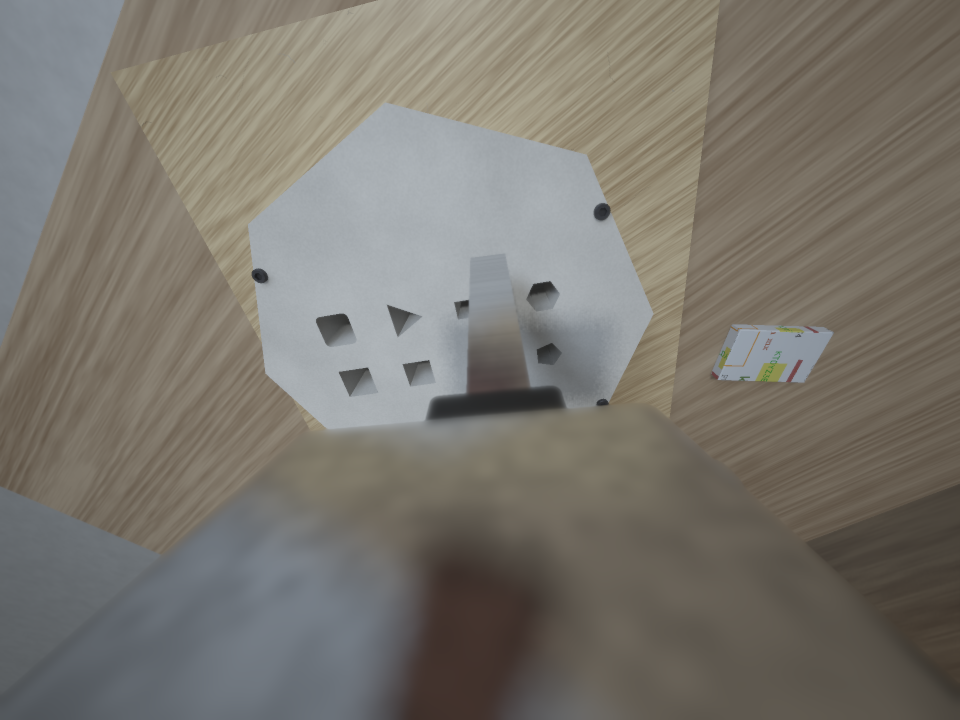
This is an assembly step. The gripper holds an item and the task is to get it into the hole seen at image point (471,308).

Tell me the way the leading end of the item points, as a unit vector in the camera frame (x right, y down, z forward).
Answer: [-0.01, -0.62, 0.79]

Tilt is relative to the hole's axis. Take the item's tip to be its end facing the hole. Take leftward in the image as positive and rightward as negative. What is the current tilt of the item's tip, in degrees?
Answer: 2°

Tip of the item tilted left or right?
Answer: Left

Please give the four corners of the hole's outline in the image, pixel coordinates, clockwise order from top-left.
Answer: [454, 302], [484, 297], [488, 314], [458, 319]

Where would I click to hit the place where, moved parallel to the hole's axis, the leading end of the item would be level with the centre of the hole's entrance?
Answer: [488, 255]

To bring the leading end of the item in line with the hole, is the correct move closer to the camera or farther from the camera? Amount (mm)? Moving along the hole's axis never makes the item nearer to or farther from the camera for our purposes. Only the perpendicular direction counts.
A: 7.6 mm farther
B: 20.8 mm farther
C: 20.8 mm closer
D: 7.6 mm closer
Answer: B

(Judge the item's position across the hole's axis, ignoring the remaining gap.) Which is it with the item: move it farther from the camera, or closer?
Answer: Move it farther from the camera, 20.8 mm.

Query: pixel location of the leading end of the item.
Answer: [488, 265]

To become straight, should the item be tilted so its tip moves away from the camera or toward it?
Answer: It should be tilted so its tip moves away from the camera.

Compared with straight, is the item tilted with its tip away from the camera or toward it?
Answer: It's tilted with its tip toward the camera.

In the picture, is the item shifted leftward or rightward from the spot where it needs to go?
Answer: It's shifted rightward.

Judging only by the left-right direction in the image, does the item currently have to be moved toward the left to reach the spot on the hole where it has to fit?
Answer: Yes

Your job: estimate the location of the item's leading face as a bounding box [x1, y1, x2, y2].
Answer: [470, 253, 506, 276]
